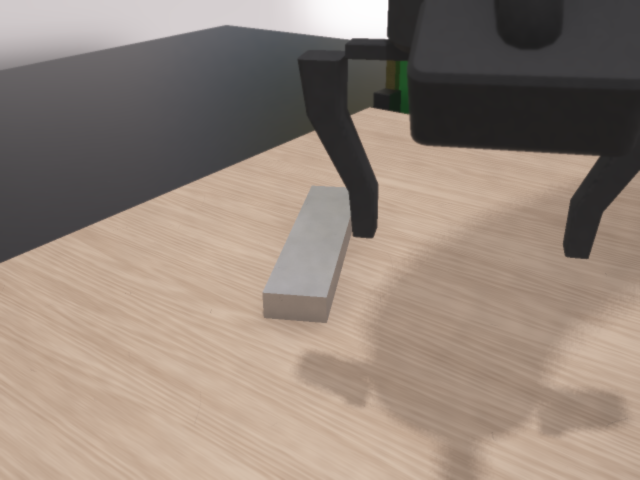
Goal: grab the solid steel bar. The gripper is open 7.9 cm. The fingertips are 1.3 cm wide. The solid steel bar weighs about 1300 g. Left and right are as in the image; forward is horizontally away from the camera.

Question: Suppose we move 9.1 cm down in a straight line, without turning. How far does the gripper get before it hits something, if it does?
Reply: All the way
